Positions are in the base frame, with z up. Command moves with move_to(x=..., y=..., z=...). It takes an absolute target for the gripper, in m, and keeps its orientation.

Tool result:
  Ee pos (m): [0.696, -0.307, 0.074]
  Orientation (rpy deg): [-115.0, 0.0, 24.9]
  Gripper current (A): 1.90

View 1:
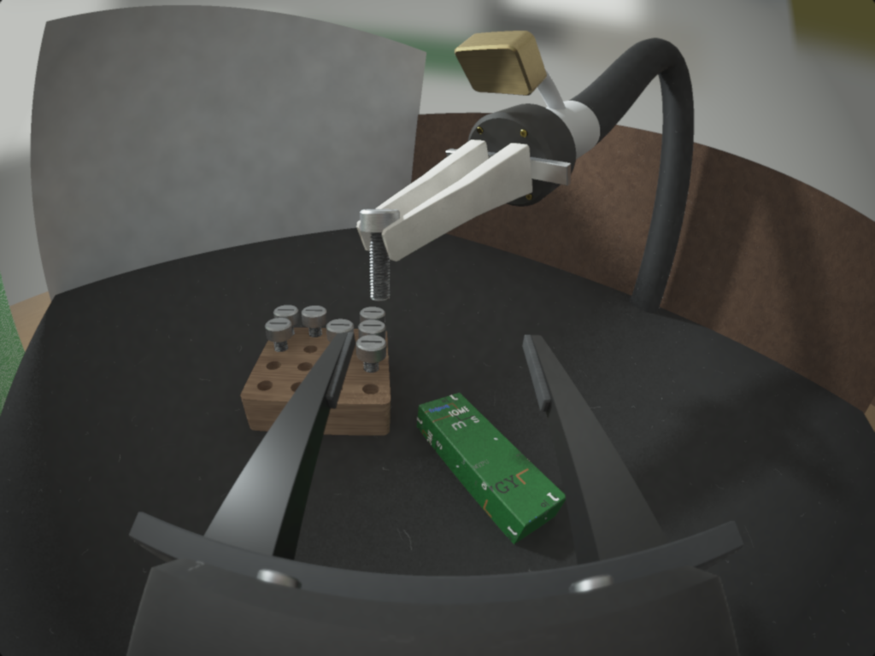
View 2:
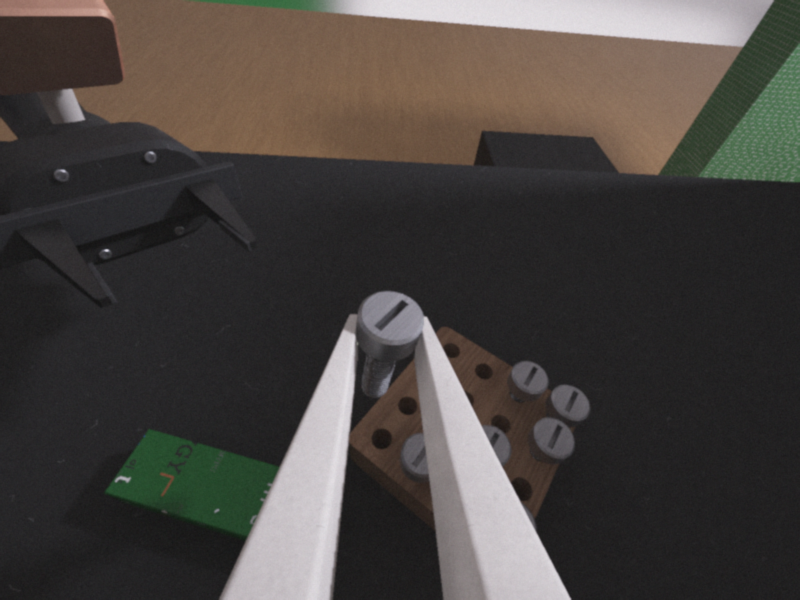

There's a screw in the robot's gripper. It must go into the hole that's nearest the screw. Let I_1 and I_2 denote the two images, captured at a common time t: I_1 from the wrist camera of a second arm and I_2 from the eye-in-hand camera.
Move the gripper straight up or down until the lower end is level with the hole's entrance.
move_to(x=0.696, y=-0.307, z=0.014)
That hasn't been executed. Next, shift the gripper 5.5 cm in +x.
move_to(x=0.751, y=-0.307, z=0.074)
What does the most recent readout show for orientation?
[-115.0, 0.0, 24.9]
